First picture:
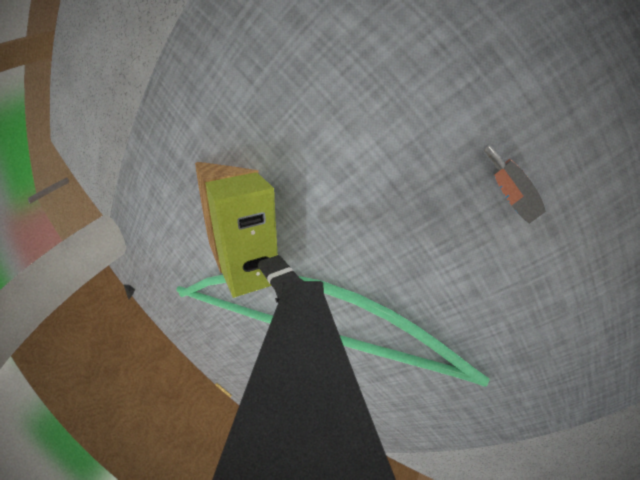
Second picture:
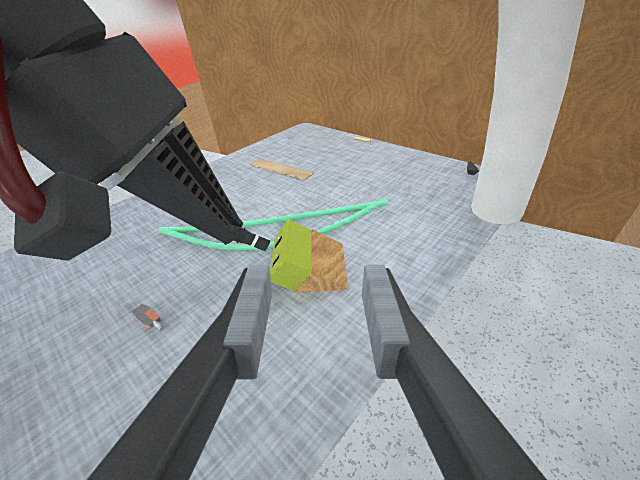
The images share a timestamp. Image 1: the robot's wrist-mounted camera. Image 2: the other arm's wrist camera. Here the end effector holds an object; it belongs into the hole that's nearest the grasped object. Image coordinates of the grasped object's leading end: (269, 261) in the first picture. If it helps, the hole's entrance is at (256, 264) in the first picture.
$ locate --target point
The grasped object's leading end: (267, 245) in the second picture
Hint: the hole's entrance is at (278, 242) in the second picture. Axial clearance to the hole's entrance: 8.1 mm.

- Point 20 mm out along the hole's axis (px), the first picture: (270, 287)
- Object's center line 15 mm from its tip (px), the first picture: (283, 278)
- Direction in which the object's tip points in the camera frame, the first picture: [-0.53, -0.48, 0.70]
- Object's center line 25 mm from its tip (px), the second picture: (242, 236)
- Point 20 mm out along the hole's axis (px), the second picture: (259, 233)
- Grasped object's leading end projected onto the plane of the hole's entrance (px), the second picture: (275, 249)
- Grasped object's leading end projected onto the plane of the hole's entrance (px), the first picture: (264, 253)
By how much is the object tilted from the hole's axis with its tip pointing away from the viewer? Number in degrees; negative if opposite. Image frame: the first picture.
-1
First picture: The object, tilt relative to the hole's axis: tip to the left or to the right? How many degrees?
Left, 3°
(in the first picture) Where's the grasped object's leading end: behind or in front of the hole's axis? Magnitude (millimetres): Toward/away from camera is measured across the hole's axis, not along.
In front, 3.7 mm
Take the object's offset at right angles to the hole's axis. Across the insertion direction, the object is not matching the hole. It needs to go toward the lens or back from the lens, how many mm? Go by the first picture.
Back from the lens, 3.7 mm.
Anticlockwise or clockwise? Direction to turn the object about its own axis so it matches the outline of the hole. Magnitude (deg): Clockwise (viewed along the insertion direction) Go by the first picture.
Clockwise, 1°
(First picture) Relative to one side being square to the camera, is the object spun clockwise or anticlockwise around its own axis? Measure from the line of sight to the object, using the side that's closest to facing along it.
Clockwise
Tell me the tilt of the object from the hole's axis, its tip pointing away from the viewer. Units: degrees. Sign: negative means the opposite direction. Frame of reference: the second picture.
-2
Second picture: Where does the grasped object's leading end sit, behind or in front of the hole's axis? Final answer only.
In front
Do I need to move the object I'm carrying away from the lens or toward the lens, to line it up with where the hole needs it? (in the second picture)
I need to move it away from the lens.
